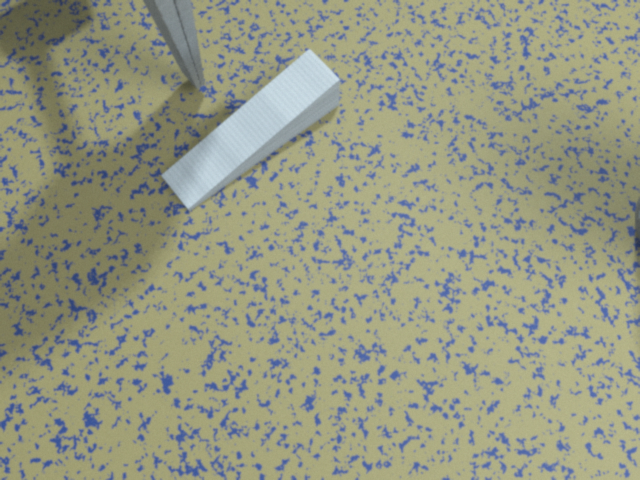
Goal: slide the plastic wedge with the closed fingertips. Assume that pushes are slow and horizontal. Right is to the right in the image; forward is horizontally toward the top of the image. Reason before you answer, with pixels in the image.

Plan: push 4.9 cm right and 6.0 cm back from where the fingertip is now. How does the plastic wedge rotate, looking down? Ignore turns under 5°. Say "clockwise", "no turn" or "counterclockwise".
Center of mass: [270, 119]
Path: [194, 79] to [280, 178]
Looking along the push, its line passes 1.6 cm right of the center of mass.
Pushing on the right turns it counterclockwise.
Answer: counterclockwise
